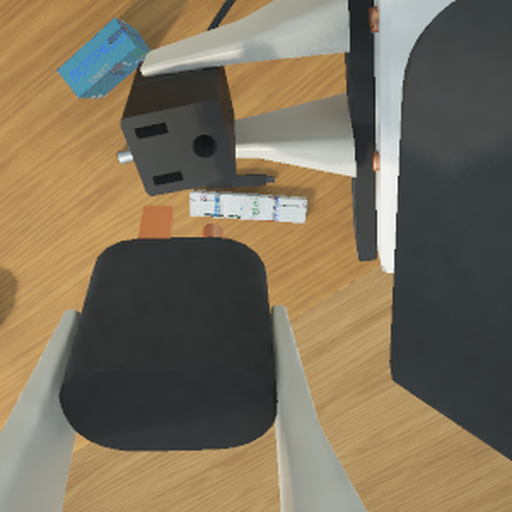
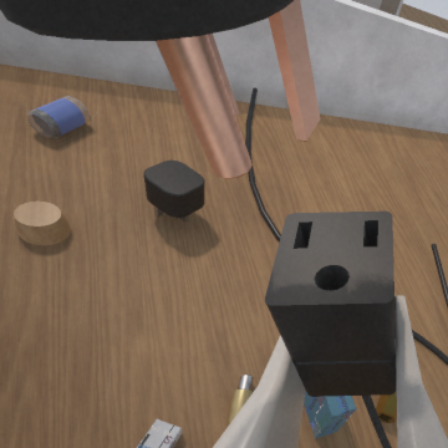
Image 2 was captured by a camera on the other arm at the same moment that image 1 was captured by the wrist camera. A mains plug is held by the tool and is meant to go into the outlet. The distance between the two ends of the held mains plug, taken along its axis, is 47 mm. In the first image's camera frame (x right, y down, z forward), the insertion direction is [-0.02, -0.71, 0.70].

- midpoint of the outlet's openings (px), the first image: x=180, y=151
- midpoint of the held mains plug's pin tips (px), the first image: x=186, y=231
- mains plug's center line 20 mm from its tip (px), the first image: x=180, y=294
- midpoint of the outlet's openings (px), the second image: x=334, y=253
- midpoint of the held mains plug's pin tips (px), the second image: x=252, y=146
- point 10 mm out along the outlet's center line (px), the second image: x=326, y=207
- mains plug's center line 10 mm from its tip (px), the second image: x=225, y=64
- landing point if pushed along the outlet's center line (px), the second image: x=288, y=254
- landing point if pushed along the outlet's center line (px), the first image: x=190, y=181

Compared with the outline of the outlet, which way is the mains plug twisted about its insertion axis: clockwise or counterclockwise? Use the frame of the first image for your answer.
It's twisted clockwise.

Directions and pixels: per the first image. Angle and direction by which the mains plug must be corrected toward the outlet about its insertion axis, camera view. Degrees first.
11° counterclockwise

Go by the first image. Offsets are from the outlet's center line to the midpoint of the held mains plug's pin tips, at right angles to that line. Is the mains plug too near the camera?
No

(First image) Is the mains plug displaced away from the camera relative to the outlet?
Yes

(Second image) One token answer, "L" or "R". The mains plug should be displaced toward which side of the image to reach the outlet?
R

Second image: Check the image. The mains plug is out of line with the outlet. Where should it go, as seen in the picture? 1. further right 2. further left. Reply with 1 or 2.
1
